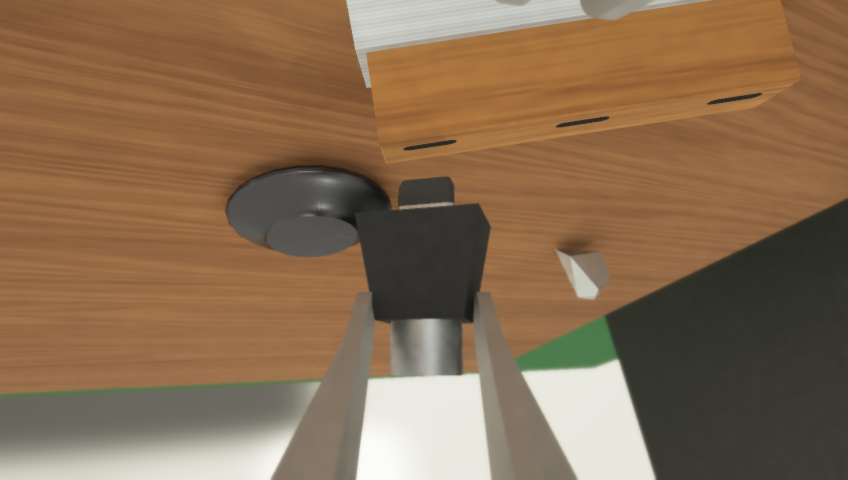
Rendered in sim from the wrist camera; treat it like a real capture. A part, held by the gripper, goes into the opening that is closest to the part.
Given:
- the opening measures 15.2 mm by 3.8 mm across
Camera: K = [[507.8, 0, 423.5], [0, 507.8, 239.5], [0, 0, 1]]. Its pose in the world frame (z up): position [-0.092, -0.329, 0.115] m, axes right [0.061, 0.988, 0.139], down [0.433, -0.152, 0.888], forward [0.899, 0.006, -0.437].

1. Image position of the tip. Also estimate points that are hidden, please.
[426, 180]
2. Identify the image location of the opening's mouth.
[430, 145]
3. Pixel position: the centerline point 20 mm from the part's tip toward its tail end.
[426, 257]
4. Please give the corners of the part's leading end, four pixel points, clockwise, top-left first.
[401, 180], [448, 176], [451, 179], [404, 184]
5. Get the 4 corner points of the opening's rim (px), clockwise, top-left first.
[403, 147], [456, 139], [456, 143], [403, 151]
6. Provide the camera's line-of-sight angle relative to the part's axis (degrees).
69
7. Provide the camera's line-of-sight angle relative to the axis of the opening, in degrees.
72
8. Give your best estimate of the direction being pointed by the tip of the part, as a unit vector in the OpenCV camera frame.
[0.00, -0.97, 0.24]
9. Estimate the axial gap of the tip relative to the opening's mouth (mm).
12.5
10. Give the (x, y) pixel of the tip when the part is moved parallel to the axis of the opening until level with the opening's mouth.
[418, 133]
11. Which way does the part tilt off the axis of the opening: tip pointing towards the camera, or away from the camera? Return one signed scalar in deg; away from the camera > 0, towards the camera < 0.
7
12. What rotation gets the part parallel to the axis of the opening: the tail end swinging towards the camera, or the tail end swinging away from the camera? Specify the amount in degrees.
7° away
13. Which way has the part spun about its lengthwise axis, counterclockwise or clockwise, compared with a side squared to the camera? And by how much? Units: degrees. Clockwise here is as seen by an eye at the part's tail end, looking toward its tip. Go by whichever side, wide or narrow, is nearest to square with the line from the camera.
14° counterclockwise
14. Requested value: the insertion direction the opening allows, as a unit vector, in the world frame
[-0.32, 0.00, -0.95]
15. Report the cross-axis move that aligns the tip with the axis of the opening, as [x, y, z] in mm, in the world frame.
[10.6, 3.0, -3.6]
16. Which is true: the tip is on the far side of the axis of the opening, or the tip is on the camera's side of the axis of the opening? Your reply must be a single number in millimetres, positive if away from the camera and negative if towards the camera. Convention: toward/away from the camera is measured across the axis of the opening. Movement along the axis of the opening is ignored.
-11.3
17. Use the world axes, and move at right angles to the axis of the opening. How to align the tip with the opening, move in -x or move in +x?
+x
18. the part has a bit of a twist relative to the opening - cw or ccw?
ccw
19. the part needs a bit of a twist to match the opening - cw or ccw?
cw
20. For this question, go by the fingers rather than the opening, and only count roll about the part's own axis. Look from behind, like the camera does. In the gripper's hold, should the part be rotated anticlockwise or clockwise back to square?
It should be rotated clockwise by 15 degrees.
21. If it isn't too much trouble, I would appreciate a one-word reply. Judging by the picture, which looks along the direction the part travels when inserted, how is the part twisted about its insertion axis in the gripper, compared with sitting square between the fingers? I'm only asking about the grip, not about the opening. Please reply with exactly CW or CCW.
CCW
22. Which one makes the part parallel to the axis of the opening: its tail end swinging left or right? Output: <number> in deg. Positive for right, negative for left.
8
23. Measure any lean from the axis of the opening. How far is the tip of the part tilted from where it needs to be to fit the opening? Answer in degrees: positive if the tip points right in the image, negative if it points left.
+8°
